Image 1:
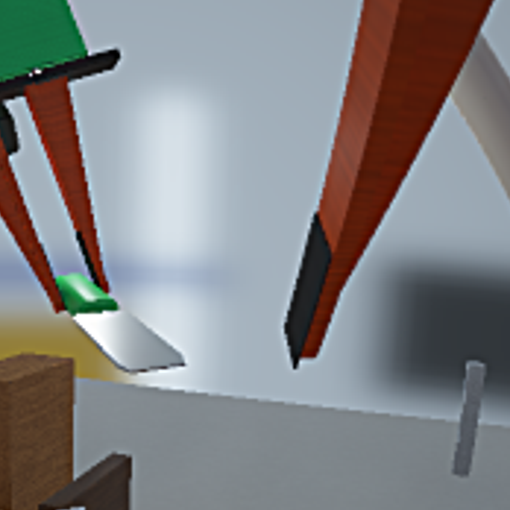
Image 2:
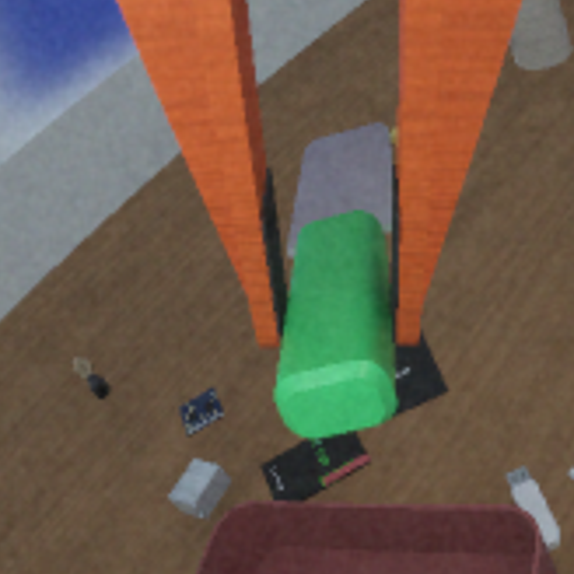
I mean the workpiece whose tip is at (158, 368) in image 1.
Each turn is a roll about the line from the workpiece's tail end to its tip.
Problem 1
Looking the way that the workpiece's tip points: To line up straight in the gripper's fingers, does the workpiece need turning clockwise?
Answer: Yes
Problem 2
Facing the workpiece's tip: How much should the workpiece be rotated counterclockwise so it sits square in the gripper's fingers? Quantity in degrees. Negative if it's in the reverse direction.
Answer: 15
